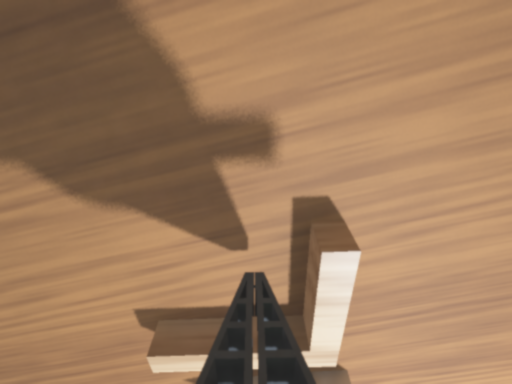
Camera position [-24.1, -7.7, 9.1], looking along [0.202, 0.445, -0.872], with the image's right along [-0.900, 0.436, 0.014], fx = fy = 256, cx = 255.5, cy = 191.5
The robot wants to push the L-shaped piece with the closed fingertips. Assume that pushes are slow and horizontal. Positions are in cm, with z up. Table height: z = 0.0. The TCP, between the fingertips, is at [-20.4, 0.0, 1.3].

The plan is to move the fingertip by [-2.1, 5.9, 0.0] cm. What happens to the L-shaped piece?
It slides, and turns clockwise by about 25° (seen from above).

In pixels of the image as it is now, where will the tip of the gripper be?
[341, 337]

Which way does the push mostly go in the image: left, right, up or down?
right
